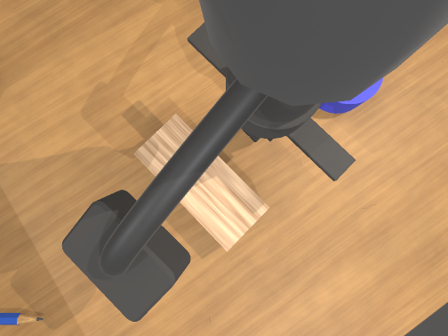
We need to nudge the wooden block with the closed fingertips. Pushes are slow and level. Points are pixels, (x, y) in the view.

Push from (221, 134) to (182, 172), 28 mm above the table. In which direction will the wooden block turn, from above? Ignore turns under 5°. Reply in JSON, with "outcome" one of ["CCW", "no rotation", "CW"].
{"outcome": "CCW"}
